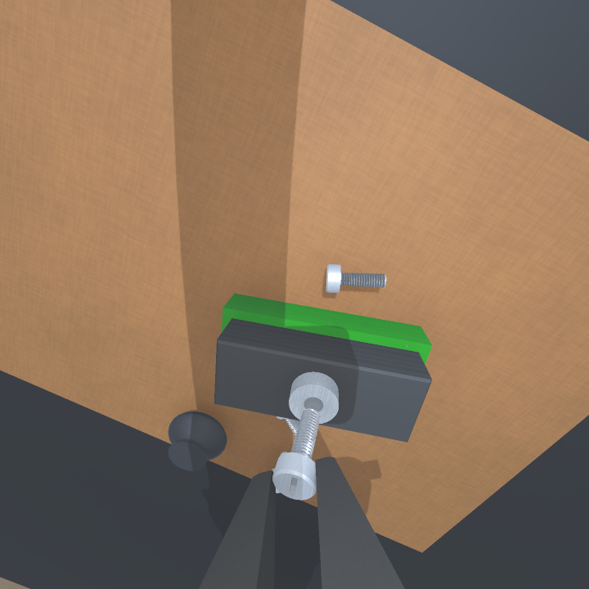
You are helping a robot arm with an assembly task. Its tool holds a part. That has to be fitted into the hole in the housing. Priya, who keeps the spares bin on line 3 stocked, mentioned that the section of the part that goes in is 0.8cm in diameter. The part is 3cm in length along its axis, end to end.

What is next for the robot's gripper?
Swing the part's rear end 7 degrees right and 5 degrees to the near side, pivoting on its tip. Shift the part 1 mm right and 2 mm to the far side. Then guide it straight in.
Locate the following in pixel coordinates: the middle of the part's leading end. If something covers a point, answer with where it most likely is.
[311, 415]
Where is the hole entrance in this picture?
[313, 404]
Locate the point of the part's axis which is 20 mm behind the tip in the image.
[300, 458]
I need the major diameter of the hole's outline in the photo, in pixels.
20
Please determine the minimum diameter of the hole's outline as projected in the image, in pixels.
15
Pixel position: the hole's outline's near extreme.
[314, 397]
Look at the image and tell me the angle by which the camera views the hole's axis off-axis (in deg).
43
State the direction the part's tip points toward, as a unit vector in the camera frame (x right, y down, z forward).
[0.25, -0.43, 0.87]
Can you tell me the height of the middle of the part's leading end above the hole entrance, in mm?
8
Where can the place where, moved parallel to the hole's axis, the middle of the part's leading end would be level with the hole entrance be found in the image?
[312, 401]
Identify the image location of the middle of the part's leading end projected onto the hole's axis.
[312, 418]
